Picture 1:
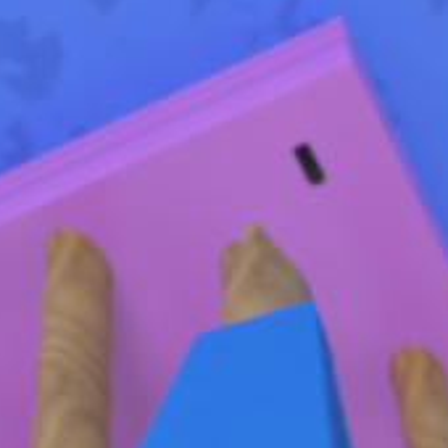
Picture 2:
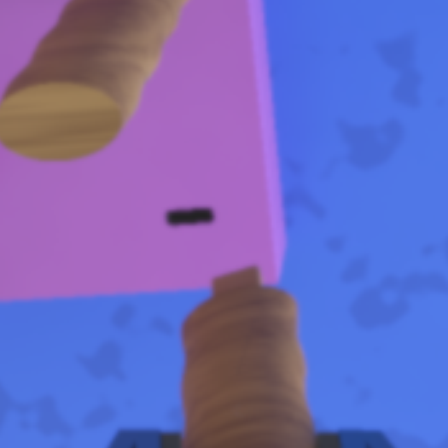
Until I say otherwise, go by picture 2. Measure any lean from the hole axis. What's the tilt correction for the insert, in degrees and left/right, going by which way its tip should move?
7° right

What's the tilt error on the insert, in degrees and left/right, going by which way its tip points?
7° left

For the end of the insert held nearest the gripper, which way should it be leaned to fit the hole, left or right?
left

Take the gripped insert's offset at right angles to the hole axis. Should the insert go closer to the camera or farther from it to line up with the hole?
Farther

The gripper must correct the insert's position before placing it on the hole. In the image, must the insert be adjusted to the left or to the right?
To the left

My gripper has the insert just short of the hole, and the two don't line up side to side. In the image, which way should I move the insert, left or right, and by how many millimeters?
Left, 6.8 mm

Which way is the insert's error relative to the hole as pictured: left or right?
Right

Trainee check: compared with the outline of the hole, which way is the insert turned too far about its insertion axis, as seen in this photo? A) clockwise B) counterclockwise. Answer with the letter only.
B

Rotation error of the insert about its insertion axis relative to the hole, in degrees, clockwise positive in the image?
-11

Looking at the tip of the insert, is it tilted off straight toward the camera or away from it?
Away
